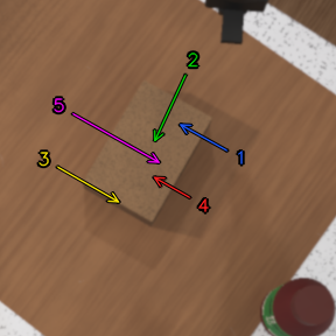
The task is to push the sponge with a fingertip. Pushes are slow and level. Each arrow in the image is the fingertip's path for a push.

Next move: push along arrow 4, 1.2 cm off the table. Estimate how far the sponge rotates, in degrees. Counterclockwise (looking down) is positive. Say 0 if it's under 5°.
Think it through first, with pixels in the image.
The push goes from [189, 197] to [154, 177].
In the image, it goes mostly left.
The center of mass is at [147, 153].
The push's line passes below the center of mass.
Pushing left, below the center of mass, turns it clockwise.
Answer: -12
